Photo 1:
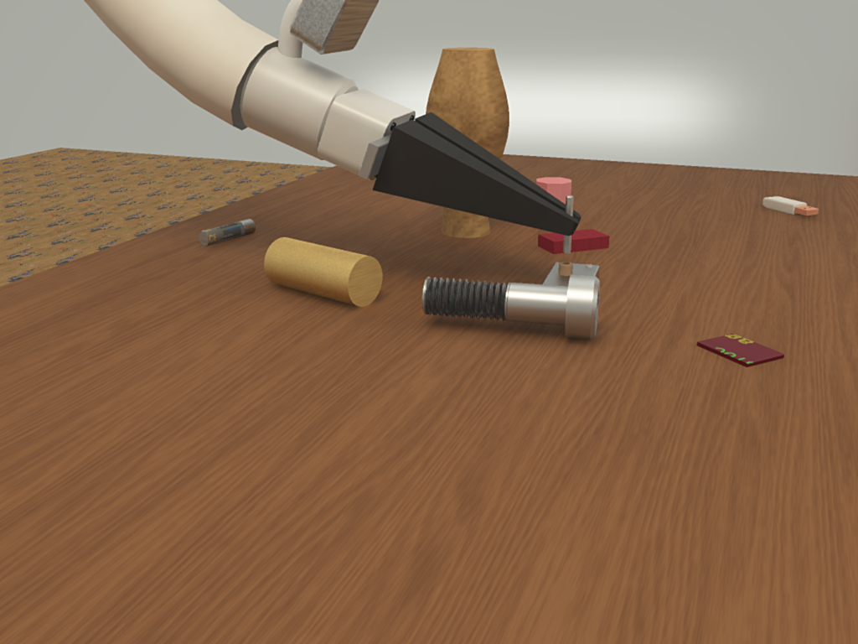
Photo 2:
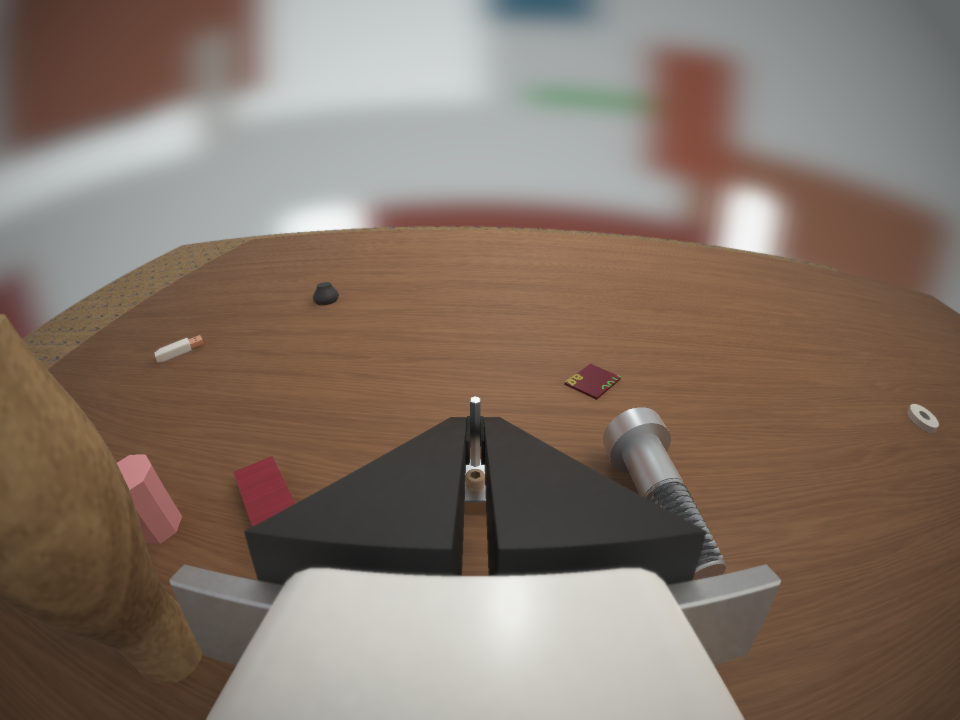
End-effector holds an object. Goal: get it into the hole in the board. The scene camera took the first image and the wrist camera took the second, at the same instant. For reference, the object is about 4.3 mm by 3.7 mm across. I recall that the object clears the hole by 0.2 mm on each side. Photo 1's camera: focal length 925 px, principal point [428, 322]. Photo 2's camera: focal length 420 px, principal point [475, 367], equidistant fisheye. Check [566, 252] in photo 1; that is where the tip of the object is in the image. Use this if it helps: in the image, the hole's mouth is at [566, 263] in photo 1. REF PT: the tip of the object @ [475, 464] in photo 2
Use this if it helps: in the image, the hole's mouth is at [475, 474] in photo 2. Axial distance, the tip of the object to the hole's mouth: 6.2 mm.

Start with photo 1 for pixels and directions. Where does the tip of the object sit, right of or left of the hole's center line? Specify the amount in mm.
0 mm
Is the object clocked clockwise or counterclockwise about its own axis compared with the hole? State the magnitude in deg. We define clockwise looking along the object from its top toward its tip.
Unclear from this view: somewhere between 27.0 deg clockwise and 4.0 deg counterclockwise. I'd look again from closer, or from another side.
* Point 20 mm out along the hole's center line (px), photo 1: [567, 229]
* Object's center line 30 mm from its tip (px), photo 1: [569, 200]
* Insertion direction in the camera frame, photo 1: [0.00, 0.94, 0.33]
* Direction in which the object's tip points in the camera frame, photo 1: [0.00, 0.94, 0.33]
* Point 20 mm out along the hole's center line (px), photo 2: [475, 438]
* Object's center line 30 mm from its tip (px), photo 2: [475, 404]
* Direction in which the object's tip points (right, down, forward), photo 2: [0.00, 0.86, 0.51]
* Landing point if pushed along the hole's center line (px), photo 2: [475, 474]
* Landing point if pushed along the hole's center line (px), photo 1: [566, 263]
